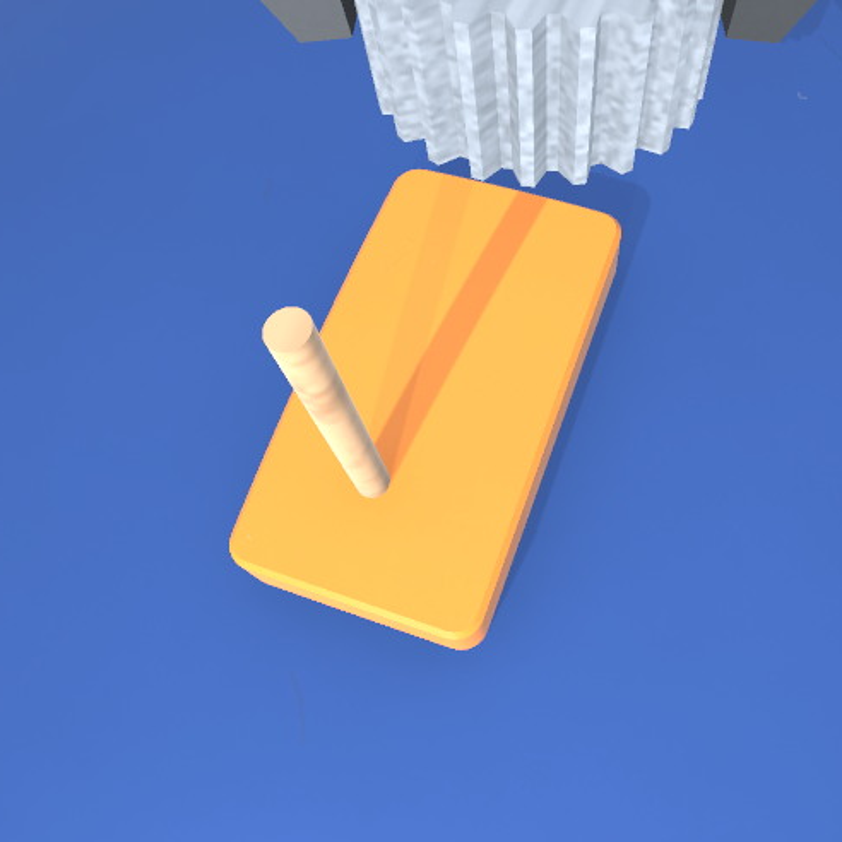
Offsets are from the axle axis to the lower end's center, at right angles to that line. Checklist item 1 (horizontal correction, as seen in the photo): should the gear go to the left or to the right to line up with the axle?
Left
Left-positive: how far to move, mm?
28.8 mm
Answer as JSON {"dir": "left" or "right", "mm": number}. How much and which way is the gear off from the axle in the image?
{"dir": "right", "mm": 28.8}
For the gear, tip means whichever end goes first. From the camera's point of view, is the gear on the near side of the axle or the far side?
The far side.
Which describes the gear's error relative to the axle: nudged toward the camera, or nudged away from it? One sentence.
It's nudged away from the camera.
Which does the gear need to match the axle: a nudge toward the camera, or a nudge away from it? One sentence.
It needs a nudge toward the camera.
